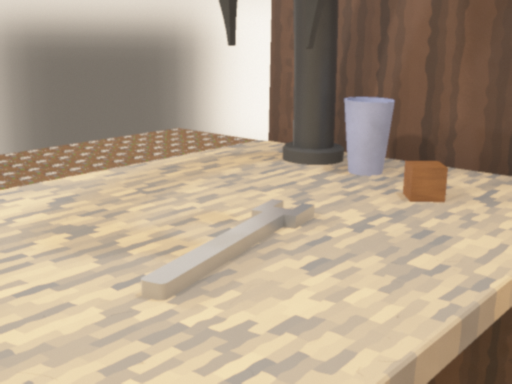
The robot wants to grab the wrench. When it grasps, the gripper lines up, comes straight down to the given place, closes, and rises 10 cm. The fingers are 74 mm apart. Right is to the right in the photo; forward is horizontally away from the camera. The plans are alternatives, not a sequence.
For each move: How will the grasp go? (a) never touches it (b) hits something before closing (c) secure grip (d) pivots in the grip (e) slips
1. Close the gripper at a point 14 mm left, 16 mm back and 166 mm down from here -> c
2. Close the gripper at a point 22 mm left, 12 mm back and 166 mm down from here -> c
